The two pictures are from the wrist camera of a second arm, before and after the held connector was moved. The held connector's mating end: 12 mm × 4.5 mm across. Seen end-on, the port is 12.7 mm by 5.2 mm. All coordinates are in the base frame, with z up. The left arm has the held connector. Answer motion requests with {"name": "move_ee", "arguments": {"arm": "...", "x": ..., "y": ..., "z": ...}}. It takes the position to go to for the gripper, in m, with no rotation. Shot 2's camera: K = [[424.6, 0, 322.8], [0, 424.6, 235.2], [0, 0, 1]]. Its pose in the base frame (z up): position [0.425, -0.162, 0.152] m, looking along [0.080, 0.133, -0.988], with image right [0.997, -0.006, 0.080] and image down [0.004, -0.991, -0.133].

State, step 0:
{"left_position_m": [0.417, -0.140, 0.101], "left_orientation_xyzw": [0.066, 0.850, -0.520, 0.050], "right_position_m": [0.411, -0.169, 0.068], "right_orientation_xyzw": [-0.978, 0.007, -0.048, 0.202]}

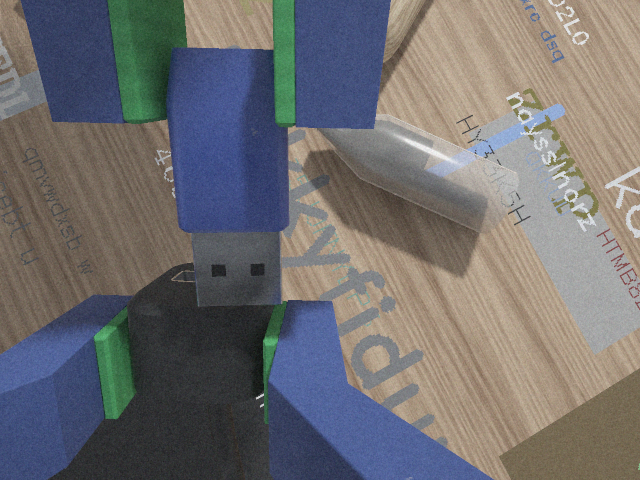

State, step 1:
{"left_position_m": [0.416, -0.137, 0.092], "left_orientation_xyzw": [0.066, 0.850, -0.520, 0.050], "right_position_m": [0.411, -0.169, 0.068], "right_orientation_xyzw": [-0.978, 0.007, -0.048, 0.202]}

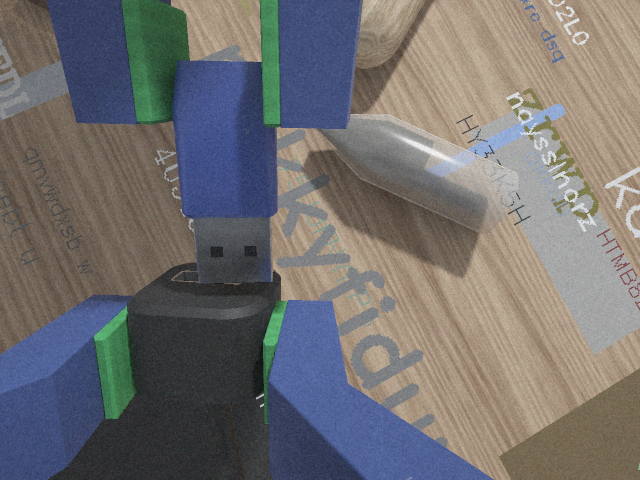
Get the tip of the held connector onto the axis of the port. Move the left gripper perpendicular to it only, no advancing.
{"name": "move_ee", "arguments": {"arm": "left", "x": 0.410, "y": -0.134, "z": 0.084}}
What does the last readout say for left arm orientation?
[0.066, 0.850, -0.520, 0.050]
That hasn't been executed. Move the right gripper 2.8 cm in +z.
{"name": "move_ee", "arguments": {"arm": "right", "x": 0.411, "y": -0.169, "z": 0.096}}
